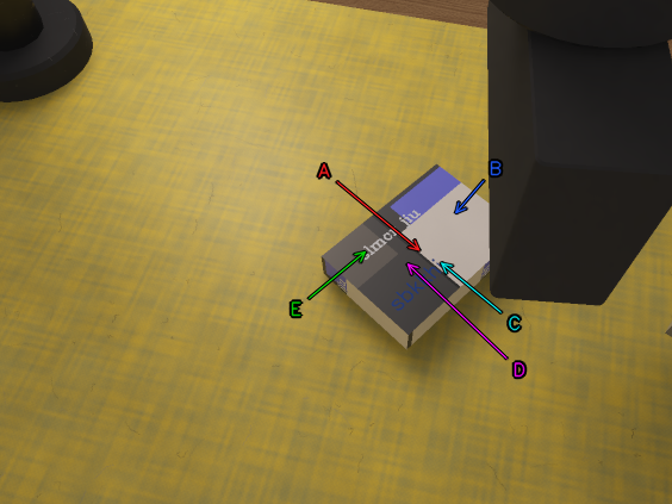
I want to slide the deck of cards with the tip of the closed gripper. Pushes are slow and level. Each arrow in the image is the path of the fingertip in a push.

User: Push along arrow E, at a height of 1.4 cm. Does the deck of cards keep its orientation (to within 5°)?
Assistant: No.
